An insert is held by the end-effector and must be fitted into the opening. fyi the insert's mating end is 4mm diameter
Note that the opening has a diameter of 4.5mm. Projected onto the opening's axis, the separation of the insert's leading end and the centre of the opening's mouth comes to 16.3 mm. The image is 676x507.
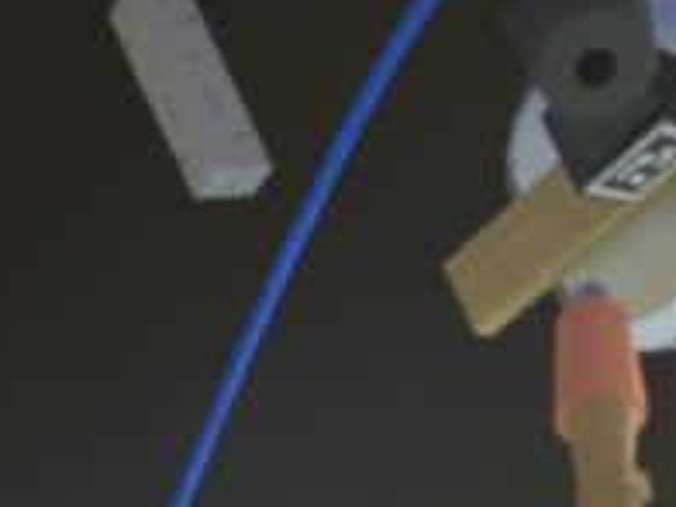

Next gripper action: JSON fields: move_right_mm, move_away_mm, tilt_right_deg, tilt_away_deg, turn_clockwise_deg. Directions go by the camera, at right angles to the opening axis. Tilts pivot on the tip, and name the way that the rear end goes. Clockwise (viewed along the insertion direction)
{"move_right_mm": 2.8, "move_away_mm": -15.4, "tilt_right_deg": 0, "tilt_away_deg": 0, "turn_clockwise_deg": 0}
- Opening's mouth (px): (596, 68)
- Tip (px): (590, 294)
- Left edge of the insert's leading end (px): (572, 296)
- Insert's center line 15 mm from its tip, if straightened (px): (599, 399)
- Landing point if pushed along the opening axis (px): (581, 191)
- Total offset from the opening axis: 16 mm
